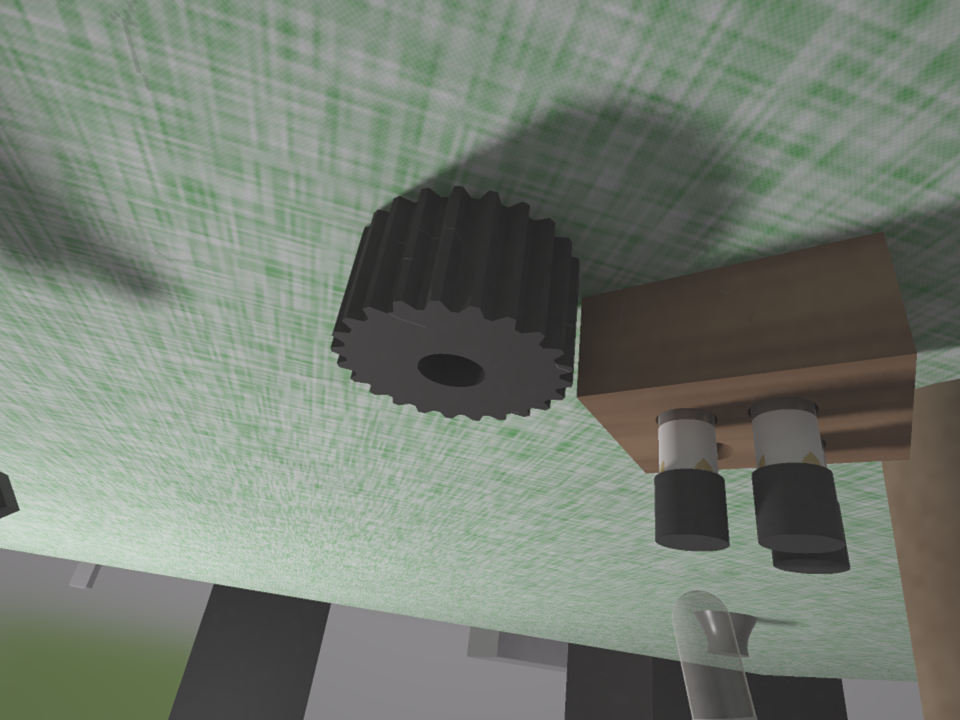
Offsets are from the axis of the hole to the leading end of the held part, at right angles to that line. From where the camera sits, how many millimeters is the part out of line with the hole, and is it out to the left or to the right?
3.1 mm, to the left
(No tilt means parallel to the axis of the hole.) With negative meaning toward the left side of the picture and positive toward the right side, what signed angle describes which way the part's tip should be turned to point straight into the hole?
+11°
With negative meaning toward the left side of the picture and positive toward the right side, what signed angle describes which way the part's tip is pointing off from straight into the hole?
-11°
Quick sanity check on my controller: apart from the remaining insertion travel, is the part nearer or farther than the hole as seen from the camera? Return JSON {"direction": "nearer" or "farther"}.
{"direction": "nearer"}
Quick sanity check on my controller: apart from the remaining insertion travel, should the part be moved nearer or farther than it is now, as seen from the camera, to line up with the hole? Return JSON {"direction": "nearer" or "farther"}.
{"direction": "farther"}
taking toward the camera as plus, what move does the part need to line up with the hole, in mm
-3.2 mm
